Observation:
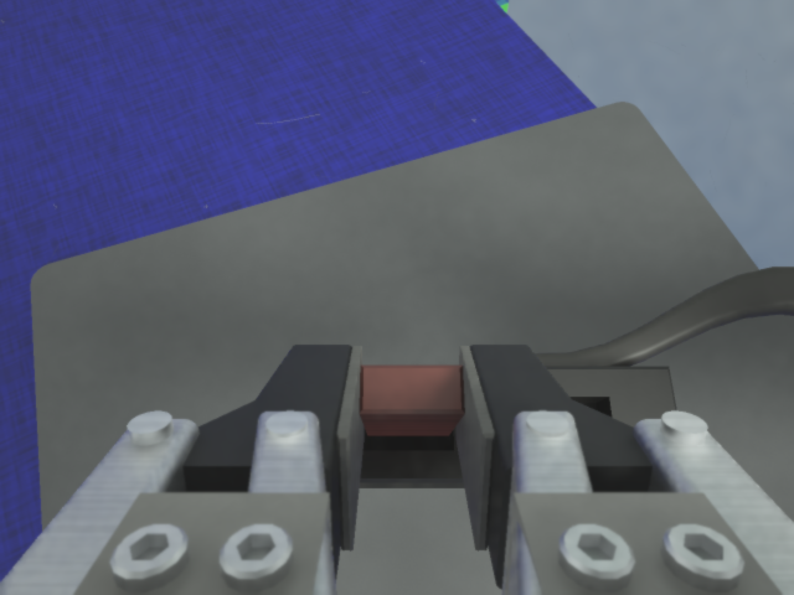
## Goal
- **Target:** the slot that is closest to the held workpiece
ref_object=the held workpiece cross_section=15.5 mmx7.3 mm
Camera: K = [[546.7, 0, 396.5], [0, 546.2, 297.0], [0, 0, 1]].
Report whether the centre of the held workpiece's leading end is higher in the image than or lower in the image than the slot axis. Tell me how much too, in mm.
1.0 mm higher

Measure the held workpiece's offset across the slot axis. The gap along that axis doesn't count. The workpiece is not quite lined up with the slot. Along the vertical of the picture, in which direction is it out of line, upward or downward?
Upward

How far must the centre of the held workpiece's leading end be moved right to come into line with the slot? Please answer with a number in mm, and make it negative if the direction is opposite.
-0.5

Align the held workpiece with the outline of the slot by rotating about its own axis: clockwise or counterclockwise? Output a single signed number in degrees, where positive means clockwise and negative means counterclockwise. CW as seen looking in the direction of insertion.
0.0

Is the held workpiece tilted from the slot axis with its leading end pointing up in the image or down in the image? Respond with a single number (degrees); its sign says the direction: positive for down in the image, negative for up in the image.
0.0

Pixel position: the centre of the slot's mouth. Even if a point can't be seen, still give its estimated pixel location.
[405, 422]

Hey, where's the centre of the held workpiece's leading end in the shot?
[408, 417]

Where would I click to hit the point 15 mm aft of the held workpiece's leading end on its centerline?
[409, 403]

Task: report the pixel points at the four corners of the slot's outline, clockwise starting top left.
[358, 396], [452, 396], [454, 450], [357, 450]

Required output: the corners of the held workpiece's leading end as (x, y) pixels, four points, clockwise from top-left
[371, 401], [444, 401], [445, 433], [371, 433]

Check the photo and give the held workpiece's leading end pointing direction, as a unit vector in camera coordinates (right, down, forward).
[0.00, 0.36, 0.93]

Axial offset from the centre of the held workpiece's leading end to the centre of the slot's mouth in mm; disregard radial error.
Unclear when looking along the axis: roughly 0 to 8 mm. A look from the side would help.

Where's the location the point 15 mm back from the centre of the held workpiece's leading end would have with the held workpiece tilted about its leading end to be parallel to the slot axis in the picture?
[409, 403]

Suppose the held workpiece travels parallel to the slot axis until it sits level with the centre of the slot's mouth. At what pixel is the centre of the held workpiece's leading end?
[408, 417]

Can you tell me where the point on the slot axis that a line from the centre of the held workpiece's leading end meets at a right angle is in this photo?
[405, 422]
